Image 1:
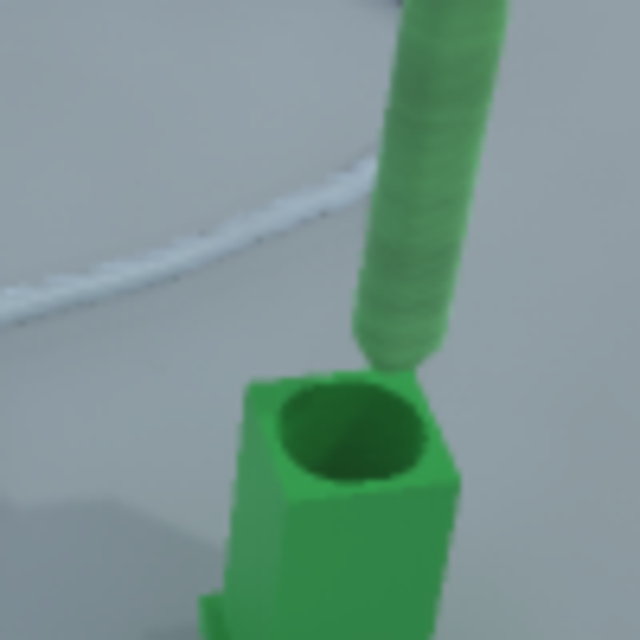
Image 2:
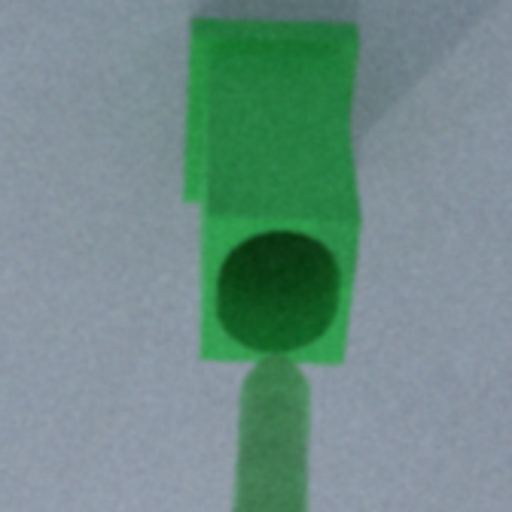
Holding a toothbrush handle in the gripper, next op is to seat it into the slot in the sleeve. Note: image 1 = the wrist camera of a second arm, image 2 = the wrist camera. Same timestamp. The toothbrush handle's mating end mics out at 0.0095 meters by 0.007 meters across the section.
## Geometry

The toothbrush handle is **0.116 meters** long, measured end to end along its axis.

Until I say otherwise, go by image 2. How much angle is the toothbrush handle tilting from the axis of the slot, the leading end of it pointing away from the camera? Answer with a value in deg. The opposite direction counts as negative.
1
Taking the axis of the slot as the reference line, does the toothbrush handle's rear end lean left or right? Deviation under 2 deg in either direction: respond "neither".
left
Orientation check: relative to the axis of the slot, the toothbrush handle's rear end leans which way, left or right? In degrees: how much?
left, 3 deg
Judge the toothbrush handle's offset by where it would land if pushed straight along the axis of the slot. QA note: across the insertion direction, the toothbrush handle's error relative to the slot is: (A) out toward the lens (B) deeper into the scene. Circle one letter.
B
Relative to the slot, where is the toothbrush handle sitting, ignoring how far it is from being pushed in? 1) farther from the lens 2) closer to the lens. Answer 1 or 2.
1
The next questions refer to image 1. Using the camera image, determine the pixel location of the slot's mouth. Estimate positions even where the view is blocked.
[351, 430]
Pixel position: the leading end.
[393, 356]
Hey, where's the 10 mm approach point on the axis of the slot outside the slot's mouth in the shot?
[361, 360]
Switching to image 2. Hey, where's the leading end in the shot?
[275, 377]
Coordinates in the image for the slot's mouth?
[277, 293]
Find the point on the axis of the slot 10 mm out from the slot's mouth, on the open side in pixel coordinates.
[281, 349]
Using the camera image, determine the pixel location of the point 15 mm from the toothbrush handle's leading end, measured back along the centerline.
[271, 469]
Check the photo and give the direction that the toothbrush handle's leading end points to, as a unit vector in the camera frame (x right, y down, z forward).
[0.09, -0.68, 0.73]
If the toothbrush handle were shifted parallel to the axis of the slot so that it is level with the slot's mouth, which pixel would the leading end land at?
[272, 318]
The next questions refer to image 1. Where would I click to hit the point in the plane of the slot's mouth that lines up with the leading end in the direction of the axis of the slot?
[382, 429]
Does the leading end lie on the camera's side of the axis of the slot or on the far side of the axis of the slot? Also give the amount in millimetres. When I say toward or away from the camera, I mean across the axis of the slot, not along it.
far side, 1 mm
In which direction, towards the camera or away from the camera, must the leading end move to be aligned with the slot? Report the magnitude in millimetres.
towards, 1 mm
